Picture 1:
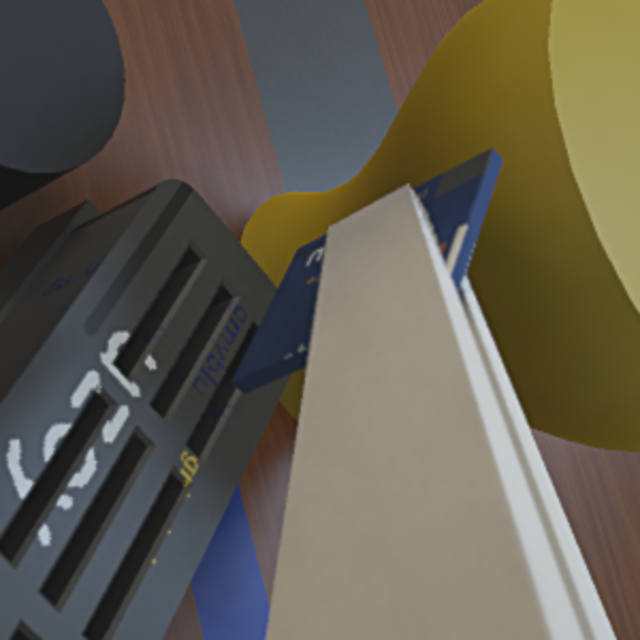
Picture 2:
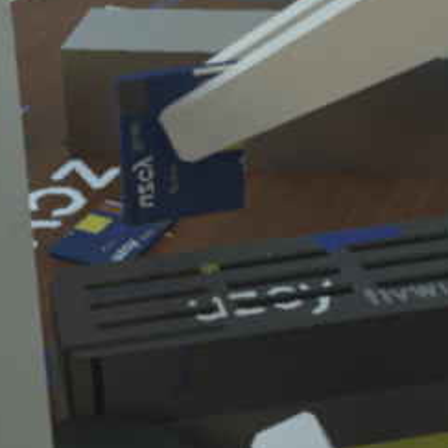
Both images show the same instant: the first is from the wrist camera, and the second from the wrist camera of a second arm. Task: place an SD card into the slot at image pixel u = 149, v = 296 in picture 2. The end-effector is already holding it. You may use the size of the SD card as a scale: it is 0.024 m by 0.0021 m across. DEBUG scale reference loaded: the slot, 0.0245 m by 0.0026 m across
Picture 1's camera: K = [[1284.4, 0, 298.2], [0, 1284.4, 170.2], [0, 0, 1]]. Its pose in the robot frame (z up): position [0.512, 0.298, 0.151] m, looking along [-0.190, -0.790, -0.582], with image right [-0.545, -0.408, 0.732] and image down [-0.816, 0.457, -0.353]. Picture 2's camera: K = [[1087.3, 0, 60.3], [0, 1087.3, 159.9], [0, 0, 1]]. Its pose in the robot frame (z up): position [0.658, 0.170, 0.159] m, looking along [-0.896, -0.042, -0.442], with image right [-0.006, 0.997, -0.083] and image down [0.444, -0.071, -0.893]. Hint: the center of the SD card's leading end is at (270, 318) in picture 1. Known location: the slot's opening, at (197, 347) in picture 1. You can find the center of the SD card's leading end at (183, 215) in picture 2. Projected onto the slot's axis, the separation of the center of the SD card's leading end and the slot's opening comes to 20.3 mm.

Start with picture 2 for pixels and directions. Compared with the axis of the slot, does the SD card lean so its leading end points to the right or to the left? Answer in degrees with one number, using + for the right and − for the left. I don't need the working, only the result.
-1
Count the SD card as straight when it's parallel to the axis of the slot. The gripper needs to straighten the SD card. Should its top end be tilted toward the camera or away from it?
away
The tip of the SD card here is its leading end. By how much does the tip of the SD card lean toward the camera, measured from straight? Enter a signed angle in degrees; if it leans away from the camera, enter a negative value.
-3°
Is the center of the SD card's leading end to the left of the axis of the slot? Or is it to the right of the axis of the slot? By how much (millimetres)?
8 mm right
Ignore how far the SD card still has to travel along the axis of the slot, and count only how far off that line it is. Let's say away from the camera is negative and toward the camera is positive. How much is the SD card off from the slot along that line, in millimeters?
+2 mm
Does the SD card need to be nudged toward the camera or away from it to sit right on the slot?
Away from it
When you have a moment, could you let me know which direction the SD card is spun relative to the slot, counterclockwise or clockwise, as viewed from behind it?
Counterclockwise
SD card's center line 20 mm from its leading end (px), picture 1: (392, 259)
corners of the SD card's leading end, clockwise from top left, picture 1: (296, 249), (307, 260), (242, 395), (229, 383)
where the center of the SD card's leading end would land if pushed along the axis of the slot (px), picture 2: (186, 301)
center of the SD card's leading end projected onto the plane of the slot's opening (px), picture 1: (158, 363)
